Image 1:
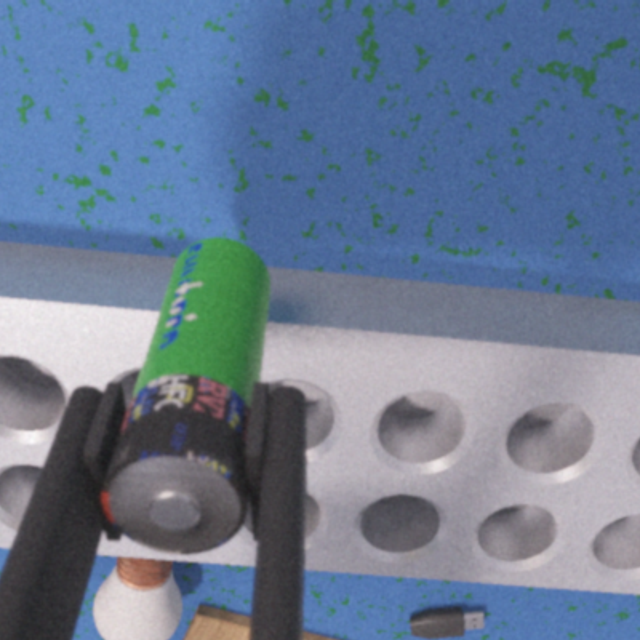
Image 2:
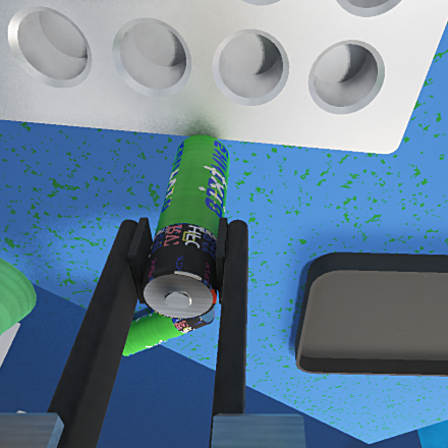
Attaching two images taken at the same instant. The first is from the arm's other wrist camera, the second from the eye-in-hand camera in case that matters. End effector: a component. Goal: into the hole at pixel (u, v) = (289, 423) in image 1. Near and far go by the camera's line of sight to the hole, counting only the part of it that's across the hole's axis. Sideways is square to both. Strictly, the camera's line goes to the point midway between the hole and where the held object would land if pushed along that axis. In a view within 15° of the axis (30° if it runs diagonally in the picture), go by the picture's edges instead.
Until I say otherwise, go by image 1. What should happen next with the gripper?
Shift the component 19.4 mm right and 35.3 mm away from the camera. Then slide it straight in.
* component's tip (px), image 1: (221, 282)
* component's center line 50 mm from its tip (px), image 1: (192, 423)
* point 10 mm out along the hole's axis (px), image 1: (288, 448)
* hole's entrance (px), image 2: (152, 60)
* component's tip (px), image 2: (203, 158)
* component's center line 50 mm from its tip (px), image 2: (187, 246)
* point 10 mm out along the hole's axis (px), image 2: (146, 72)
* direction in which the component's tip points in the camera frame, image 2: [0.01, -0.69, 0.72]
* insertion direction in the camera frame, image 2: [0.00, -0.71, 0.71]
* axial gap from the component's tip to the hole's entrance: 0.3 mm
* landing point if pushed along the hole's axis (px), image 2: (203, 157)
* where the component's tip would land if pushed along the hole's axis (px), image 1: (222, 281)
